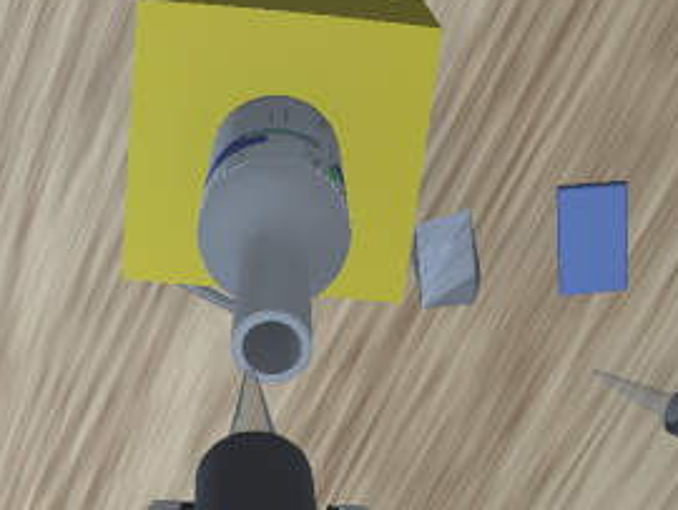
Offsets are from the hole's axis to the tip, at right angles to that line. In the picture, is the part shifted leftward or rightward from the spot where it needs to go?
It's shifted leftward.

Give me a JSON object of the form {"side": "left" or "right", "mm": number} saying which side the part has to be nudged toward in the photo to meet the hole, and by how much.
{"side": "right", "mm": 4}

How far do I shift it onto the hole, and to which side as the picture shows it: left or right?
4 mm to the right

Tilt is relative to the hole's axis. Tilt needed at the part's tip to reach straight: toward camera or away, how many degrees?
Toward, 3°

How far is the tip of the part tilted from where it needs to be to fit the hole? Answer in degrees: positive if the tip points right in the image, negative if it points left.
-2°

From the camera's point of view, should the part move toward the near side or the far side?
Toward the near side.

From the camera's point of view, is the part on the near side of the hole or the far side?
The far side.

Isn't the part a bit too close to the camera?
No
